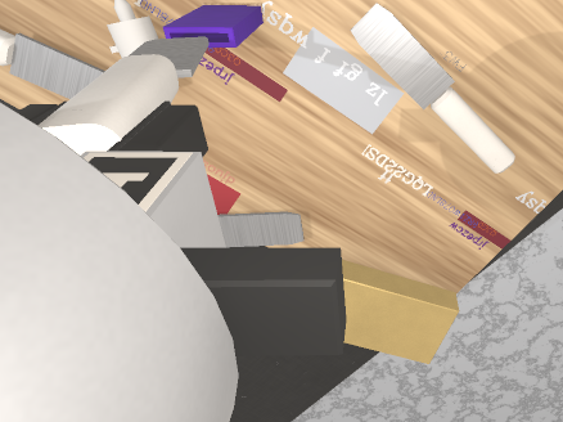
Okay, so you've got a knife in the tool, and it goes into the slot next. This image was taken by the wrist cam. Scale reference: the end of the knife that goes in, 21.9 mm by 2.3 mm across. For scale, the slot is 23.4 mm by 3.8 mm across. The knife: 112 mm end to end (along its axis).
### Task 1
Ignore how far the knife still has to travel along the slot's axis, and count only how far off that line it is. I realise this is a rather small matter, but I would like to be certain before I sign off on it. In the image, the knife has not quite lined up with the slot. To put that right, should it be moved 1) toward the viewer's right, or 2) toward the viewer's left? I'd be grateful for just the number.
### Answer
1

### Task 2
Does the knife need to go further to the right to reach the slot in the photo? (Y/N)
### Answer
Y

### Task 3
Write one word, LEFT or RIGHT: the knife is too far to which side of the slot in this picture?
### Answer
LEFT

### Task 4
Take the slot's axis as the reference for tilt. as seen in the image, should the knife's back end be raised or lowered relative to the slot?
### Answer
it should be lowered.

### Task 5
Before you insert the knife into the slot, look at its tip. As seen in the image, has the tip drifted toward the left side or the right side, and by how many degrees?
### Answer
The left side, 15.8 degrees
